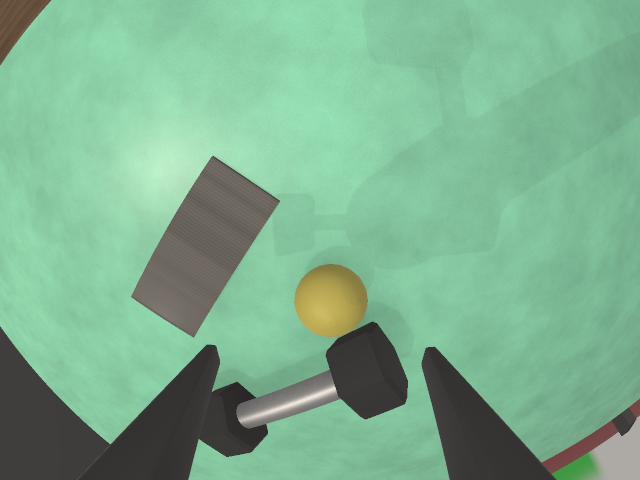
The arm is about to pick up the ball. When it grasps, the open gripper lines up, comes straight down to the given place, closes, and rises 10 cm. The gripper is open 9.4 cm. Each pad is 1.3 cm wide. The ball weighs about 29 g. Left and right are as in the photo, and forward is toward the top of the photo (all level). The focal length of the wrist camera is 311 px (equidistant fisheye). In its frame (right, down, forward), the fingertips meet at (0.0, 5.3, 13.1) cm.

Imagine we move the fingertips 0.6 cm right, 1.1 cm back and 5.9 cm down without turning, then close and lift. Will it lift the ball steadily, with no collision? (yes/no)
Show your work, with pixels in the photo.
Open fingertips: (255, 301) and (405, 302)
Their height above the table: 2.4 cm
Way in: clear.
The fingers overlap it by 2.1 cm from their tips.
Width at the pads: 4.5 cm
Once gripped, the pads press on it about 10° from head-on.
Weight: about 29 g
Center of mass: (331, 300), 0.1 cm horizontally from the middle of where it's gripped
The pads can hold that.
Answer: yes

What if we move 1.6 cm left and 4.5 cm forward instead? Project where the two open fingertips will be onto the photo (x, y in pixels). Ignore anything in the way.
(162, 266) and (403, 270)
